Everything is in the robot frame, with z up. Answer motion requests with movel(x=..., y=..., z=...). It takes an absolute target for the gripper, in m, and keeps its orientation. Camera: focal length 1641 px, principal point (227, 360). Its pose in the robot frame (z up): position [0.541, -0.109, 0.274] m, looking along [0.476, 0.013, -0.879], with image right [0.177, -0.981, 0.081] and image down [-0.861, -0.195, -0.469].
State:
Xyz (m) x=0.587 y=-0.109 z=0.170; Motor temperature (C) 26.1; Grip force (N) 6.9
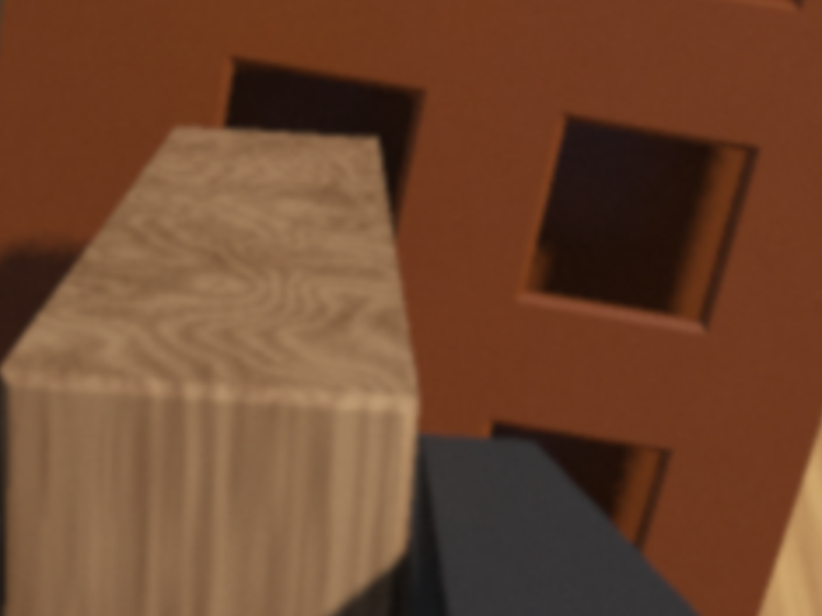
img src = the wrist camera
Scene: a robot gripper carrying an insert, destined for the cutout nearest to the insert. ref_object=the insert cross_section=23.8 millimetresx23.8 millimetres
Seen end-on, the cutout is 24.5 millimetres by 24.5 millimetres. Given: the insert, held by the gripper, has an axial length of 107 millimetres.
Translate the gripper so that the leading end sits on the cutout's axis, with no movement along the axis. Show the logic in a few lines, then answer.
Now at x=0.587 y=-0.109 z=0.170
Move by x=0.001 y=-0.004 z=0.002
x: 0.587 + 0.001 = 0.588
y: -0.109 - 0.004 = -0.113
z: 0.170 + 0.002 = 0.172
Answer: movel(x=0.588, y=-0.113, z=0.172)
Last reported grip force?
6.9 N
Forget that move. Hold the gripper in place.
movel(x=0.587, y=-0.109, z=0.170)
